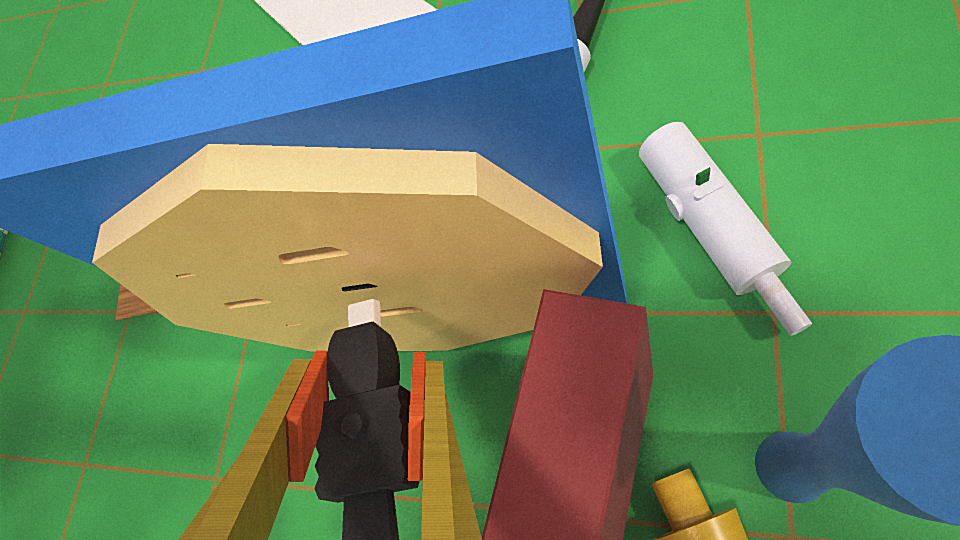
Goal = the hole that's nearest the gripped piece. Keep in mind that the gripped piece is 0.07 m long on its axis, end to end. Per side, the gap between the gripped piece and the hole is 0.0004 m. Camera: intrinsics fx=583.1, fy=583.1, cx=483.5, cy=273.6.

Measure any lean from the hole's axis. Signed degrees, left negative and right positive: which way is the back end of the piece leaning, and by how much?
+3.8°
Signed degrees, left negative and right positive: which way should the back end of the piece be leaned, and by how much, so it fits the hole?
-3.8°
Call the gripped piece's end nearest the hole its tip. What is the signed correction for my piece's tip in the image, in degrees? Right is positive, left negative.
3.8°
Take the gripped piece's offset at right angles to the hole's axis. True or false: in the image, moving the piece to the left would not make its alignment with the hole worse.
True
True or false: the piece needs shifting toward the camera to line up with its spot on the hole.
False
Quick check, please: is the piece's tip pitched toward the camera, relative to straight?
No
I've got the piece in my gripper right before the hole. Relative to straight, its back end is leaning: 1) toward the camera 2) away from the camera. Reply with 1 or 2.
1
